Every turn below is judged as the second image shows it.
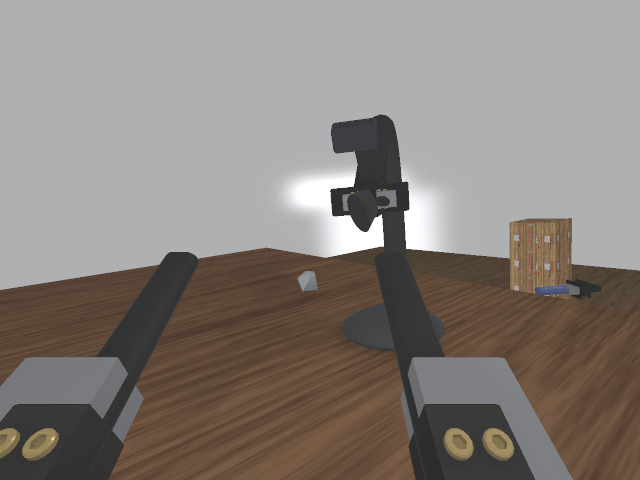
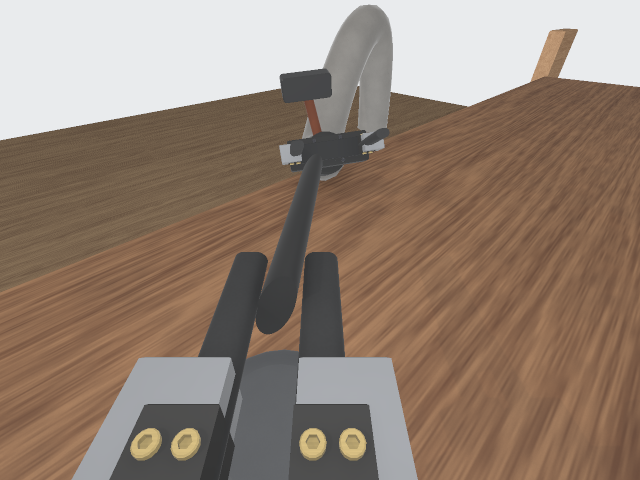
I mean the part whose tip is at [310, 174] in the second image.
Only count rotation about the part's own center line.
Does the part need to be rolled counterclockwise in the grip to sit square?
Yes
